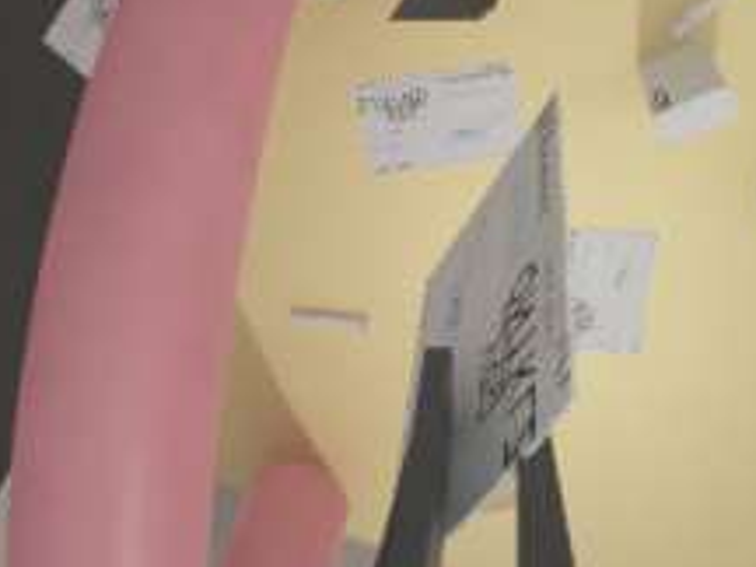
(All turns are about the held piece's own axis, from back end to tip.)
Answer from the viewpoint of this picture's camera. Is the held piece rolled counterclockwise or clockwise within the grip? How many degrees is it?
31 degrees clockwise
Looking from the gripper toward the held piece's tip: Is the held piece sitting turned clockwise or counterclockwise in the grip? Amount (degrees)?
31 degrees clockwise
